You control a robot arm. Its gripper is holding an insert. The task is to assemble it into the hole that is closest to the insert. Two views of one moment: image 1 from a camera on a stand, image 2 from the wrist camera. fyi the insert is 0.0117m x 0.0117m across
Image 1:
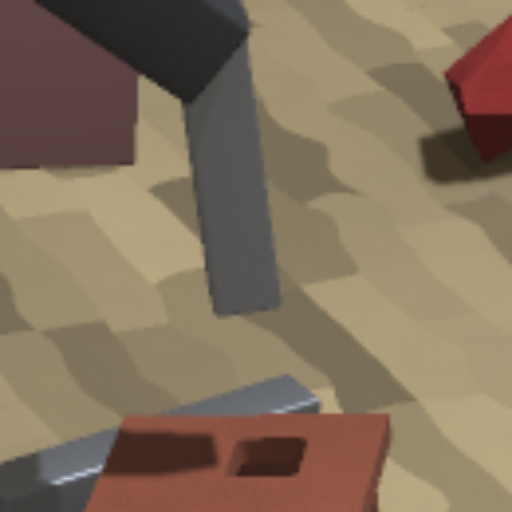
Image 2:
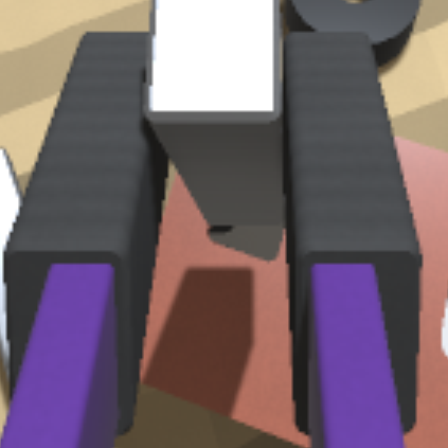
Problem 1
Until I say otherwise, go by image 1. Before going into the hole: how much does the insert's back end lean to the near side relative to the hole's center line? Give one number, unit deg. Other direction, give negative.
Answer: 0
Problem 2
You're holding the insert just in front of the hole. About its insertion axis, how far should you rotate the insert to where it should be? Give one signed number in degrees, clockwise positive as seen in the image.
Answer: +17°
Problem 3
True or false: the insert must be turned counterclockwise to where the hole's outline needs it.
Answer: False
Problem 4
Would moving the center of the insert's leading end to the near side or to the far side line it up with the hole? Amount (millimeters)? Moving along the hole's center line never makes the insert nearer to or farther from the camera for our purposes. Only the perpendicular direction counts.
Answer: far side, 0.2 mm
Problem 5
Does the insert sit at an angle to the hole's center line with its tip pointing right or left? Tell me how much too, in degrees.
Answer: 0 deg
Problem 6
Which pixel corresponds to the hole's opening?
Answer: (266, 457)
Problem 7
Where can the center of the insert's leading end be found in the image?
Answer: (245, 299)
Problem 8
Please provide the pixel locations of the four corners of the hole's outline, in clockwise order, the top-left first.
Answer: (237, 438), (309, 437), (296, 476), (223, 477)
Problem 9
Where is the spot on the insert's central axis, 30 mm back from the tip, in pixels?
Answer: (223, 140)
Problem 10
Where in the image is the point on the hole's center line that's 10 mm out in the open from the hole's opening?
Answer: (260, 408)
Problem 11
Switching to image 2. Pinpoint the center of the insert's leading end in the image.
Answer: (245, 182)
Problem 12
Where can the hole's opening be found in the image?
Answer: (250, 211)
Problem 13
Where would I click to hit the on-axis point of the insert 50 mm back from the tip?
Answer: (226, 105)
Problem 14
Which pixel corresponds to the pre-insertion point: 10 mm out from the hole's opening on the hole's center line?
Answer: (248, 203)
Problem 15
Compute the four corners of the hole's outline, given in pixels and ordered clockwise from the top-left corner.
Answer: (227, 161), (296, 184), (275, 264), (204, 239)
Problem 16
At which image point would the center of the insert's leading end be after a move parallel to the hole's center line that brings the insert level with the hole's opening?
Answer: (251, 211)
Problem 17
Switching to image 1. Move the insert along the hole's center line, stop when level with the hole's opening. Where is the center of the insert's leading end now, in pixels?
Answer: (267, 457)
